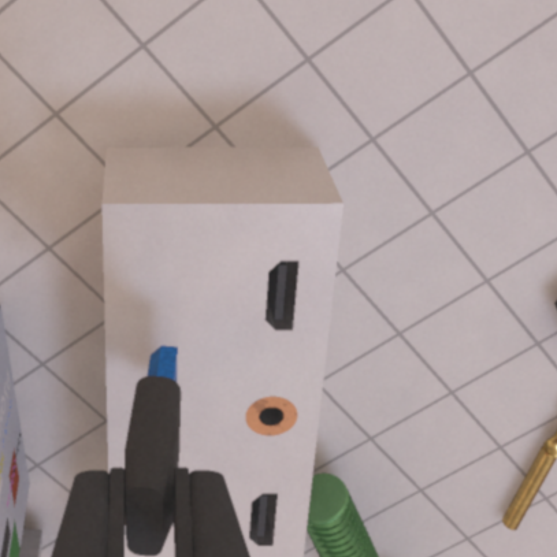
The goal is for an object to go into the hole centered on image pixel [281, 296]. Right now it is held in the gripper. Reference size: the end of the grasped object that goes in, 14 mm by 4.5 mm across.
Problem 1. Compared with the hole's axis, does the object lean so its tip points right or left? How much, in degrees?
7° right
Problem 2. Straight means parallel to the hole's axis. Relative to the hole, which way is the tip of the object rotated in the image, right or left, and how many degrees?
Right, 7 degrees
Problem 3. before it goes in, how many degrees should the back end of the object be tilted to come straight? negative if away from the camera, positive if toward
-3°
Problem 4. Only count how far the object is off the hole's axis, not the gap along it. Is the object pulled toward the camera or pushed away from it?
pushed
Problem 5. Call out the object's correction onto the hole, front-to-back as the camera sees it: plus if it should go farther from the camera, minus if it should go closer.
-8.9 mm
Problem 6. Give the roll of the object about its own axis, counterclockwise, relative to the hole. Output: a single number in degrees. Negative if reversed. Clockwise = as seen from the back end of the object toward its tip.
0
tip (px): [163, 378]
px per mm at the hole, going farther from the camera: 4.8
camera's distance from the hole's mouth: 14.0 cm
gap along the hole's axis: 6.2 mm
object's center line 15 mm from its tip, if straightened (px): [166, 452]
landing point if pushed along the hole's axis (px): [162, 352]
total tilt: 7°
